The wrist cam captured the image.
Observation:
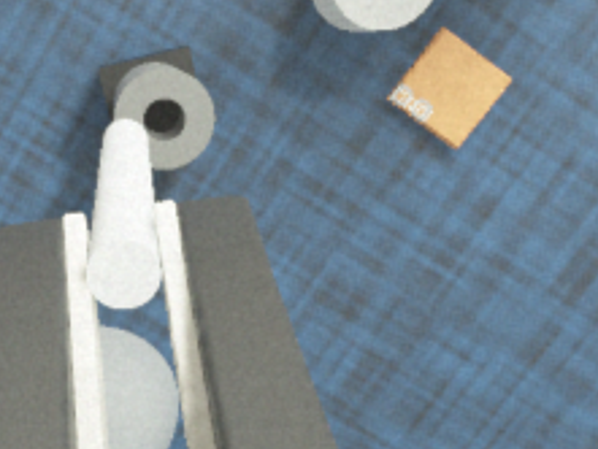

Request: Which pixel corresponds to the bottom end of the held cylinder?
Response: (125, 141)
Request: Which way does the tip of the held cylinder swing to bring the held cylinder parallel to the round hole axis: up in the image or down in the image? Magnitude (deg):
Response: down, 6 degrees
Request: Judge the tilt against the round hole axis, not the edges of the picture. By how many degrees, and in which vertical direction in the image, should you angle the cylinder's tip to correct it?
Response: 6° down
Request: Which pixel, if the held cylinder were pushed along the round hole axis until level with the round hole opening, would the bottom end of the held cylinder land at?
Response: (123, 126)
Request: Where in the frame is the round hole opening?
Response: (164, 119)
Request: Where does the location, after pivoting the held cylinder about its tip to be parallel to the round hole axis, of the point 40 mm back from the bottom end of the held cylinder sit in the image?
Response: (132, 195)
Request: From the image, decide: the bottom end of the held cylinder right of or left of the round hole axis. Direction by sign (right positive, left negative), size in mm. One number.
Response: -7
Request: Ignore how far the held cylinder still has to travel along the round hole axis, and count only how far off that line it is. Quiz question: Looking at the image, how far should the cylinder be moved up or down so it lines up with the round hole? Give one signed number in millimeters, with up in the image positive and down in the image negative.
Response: +1 mm
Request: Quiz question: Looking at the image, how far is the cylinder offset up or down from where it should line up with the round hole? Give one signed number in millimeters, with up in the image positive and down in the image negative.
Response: -1 mm
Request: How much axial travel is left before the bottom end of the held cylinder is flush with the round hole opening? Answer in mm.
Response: Can't tell exactly from nearly end-on: about 7 to 21 mm. A look from the side would help.
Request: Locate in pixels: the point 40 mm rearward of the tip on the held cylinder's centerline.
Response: (123, 237)
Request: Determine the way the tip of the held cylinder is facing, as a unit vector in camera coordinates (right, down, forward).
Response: [0.02, -0.33, 0.94]
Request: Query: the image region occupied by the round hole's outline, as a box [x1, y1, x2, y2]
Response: [143, 98, 185, 140]
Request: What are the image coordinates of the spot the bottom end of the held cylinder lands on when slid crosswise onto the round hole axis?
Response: (173, 133)
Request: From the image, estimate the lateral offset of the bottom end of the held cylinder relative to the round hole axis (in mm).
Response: 7 mm
